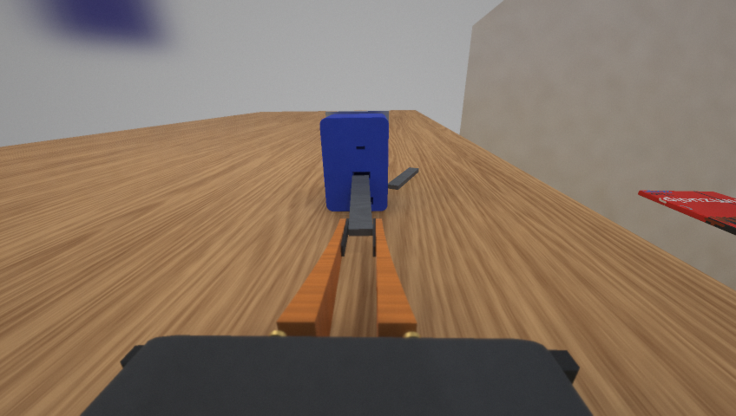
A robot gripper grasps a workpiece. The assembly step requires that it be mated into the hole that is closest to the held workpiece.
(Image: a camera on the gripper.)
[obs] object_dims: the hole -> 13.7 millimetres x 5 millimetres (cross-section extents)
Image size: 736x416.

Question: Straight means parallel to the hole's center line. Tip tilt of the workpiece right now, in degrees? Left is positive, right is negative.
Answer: +3.4°
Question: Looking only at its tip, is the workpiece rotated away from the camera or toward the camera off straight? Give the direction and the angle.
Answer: Toward the camera, 4.8°
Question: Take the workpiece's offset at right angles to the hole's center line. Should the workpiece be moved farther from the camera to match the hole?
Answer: No
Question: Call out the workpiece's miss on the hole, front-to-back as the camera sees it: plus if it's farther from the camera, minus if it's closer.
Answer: +2 mm
